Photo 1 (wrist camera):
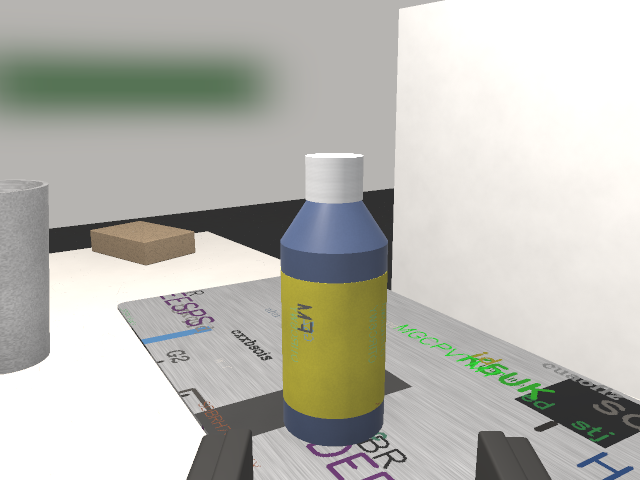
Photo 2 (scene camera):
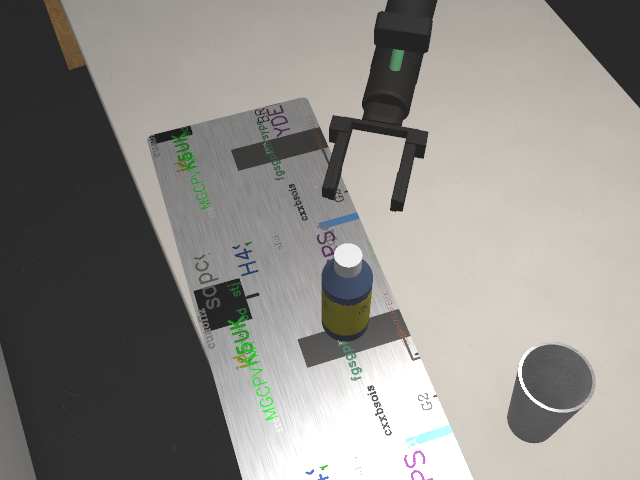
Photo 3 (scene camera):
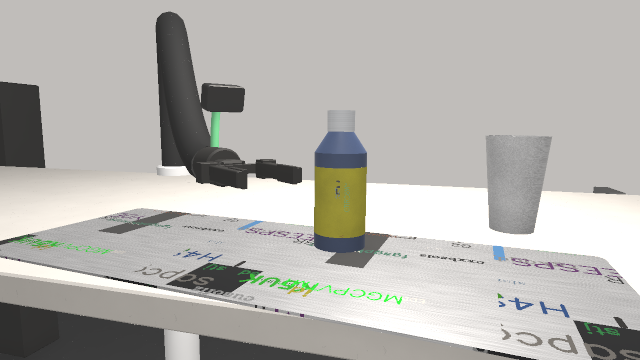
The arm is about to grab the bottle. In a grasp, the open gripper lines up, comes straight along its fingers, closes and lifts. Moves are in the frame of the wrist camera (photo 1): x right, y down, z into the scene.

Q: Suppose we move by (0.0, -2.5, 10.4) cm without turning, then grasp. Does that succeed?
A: No

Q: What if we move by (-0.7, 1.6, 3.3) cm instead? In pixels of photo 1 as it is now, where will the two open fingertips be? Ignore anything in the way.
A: (244, 472) and (430, 474)

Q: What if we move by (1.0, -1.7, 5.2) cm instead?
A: (294, 368) and (464, 369)

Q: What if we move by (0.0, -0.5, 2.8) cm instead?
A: (262, 419) and (453, 420)
